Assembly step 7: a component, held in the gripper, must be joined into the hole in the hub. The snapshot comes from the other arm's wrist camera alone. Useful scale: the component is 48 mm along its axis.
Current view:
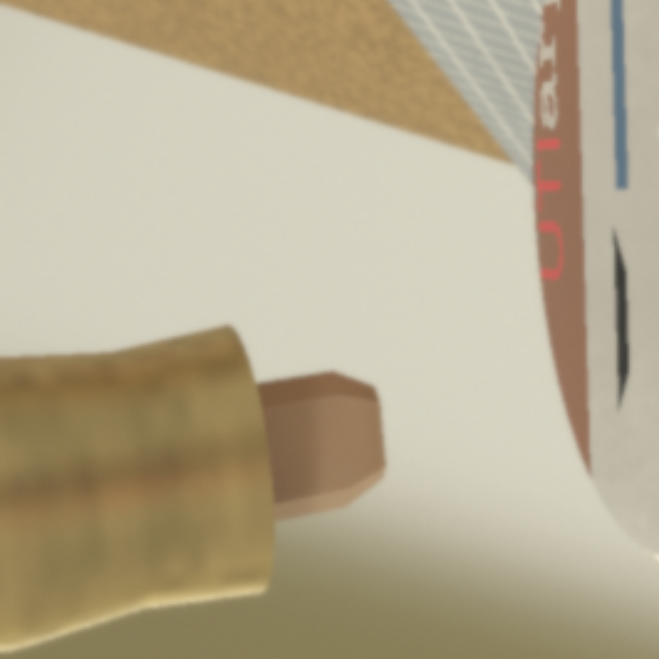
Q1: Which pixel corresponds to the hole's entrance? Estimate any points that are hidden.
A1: (621, 320)

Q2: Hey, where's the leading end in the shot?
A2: (381, 433)

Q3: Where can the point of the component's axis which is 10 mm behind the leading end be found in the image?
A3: (145, 476)

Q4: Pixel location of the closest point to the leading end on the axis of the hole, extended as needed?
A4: (399, 336)

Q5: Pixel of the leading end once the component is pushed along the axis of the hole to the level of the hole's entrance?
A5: (595, 411)

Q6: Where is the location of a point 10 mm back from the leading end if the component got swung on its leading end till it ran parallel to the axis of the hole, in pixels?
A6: (140, 458)

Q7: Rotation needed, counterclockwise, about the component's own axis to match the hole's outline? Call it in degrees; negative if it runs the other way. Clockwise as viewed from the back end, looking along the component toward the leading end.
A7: 3

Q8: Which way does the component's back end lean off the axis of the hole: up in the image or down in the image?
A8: Down

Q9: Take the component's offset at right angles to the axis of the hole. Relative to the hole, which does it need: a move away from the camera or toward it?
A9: toward

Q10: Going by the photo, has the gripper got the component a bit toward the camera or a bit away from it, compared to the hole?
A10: A bit away from the camera, 5.3 mm.

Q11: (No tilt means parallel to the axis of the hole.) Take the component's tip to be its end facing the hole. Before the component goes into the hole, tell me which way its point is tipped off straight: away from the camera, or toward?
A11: Away

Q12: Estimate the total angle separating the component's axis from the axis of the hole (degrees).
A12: 7°
